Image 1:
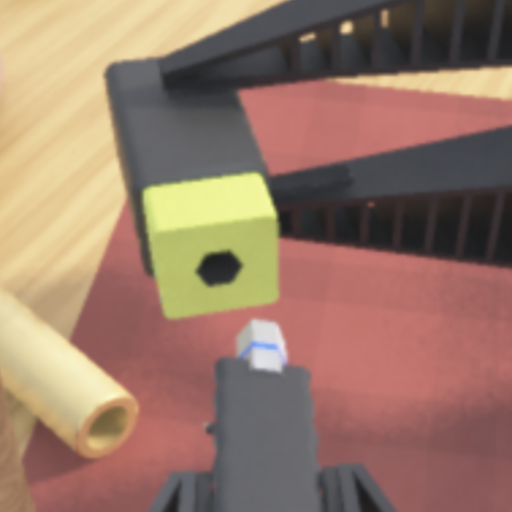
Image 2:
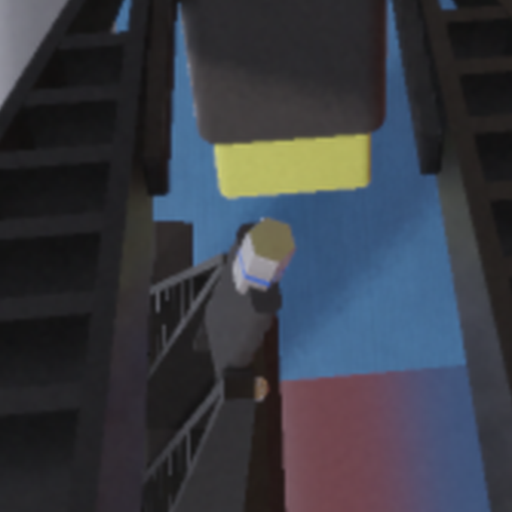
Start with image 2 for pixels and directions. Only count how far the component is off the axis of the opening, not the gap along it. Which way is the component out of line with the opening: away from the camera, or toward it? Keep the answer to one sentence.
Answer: It is out of line toward the camera.

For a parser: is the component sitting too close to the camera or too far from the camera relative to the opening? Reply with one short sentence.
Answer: It is too close to the camera.

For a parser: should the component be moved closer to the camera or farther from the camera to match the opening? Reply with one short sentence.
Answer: It should be moved farther from the camera.

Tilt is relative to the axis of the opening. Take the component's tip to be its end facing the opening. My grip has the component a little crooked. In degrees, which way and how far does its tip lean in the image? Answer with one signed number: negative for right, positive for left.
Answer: -13°

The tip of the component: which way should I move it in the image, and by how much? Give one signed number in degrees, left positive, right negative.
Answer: 13°

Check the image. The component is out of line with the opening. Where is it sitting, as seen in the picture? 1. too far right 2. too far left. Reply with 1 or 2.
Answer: 2

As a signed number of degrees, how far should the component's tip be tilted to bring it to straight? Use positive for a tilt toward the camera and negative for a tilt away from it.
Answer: -11°

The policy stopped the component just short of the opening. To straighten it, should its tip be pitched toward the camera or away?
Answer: Its tip should be pitched away from the camera.

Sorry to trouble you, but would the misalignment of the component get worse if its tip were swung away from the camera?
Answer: No
